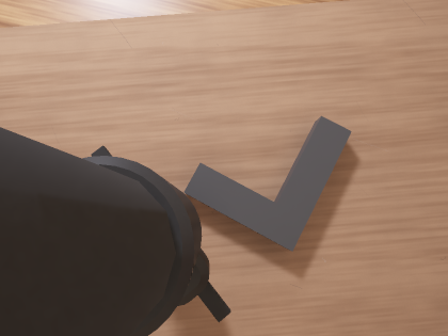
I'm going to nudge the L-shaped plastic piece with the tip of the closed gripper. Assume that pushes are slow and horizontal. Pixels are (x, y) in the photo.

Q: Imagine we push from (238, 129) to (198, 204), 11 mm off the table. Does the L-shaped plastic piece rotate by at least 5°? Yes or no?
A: Yes
